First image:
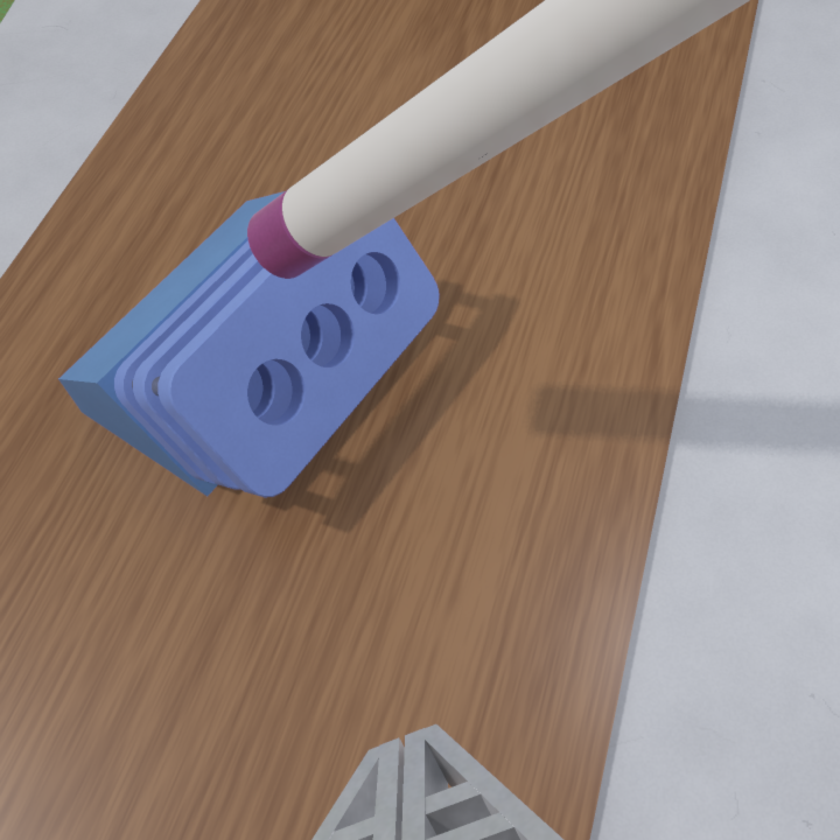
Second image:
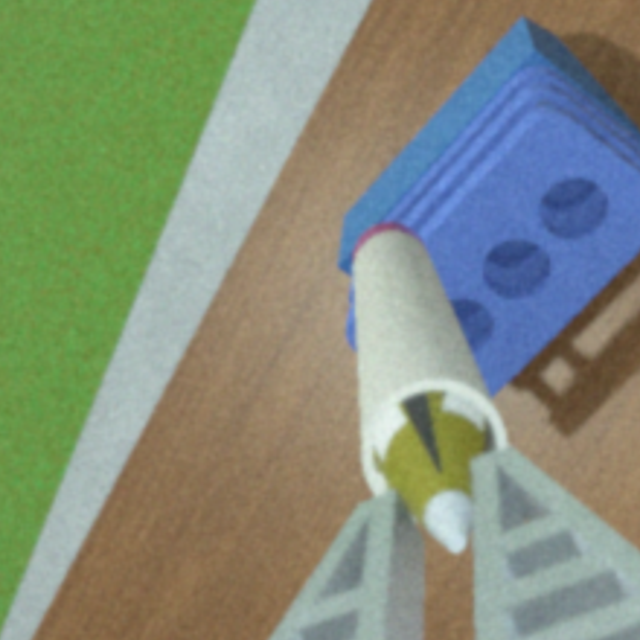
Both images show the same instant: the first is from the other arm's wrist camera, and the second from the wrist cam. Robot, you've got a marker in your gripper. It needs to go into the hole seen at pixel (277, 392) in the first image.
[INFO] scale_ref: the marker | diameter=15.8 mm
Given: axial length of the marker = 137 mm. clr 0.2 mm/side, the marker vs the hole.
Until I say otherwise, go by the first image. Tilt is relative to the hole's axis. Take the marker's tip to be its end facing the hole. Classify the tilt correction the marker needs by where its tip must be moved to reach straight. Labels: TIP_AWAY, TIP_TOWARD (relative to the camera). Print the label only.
TIP_AWAY
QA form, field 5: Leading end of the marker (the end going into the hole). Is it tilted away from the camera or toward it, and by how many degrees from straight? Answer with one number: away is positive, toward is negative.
-7.3°
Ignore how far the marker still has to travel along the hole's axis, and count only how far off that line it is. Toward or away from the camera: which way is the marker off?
Toward the camera
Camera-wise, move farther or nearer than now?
Farther
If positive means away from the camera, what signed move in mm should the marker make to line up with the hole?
+11 mm
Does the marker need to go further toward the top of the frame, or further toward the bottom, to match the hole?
Further toward the bottom
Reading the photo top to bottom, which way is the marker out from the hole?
Toward the top
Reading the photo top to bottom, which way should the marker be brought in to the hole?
Toward the bottom
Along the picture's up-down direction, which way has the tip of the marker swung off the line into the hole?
Downward
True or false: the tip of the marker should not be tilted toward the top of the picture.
False
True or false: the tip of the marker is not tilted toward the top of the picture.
True
